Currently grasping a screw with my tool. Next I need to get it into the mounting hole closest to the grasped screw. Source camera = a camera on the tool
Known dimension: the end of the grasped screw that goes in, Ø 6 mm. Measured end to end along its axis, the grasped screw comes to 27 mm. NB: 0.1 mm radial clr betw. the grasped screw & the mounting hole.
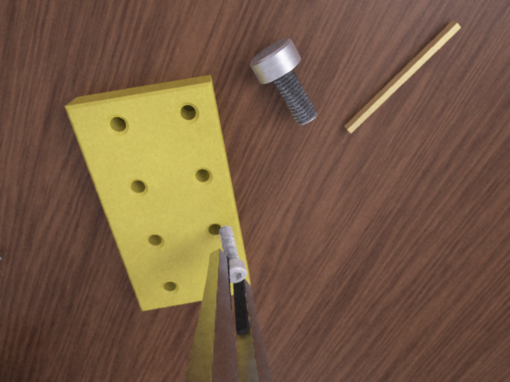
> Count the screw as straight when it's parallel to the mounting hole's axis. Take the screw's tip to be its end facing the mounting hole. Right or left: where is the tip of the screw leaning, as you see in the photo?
left

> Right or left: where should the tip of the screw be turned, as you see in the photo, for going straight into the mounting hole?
right

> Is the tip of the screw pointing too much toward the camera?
Yes

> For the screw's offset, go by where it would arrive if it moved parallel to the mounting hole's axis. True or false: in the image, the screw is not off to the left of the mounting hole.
True

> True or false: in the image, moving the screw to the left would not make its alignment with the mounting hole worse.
True

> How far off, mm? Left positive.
-4.8 mm

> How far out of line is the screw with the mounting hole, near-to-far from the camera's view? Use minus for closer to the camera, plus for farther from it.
-3.3 mm

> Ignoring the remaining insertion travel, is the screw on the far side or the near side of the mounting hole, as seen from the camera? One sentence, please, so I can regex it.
It is on the near side.

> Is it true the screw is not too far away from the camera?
Yes
